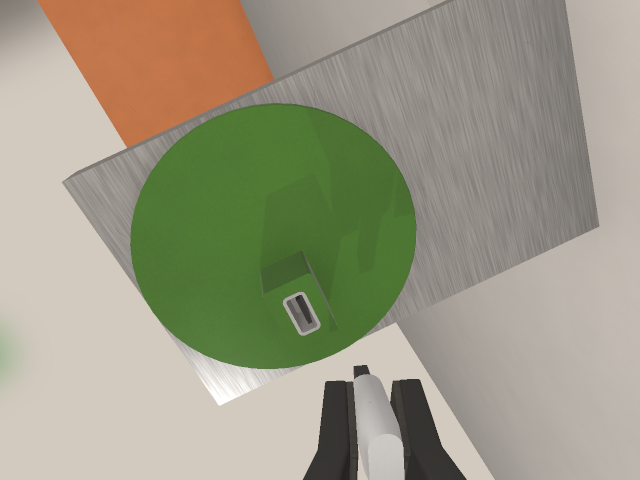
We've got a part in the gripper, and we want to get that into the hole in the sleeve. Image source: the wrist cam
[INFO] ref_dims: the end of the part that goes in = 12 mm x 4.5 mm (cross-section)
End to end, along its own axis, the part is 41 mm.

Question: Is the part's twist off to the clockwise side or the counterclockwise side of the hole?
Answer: clockwise
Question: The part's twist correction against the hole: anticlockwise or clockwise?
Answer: The twist correction is anticlockwise.
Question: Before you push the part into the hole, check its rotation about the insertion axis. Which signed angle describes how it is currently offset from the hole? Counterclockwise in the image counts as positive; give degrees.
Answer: -21°
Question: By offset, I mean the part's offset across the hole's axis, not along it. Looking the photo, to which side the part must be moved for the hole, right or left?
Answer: Left
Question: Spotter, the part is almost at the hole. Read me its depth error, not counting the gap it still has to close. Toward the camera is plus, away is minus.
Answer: -28.2 mm
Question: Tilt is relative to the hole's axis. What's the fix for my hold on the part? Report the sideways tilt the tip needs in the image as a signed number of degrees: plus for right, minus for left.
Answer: -3°
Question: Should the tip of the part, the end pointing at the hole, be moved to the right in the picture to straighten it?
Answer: No
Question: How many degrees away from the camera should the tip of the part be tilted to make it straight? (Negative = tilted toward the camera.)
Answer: -14°
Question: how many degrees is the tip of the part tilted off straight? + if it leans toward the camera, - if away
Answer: -14°
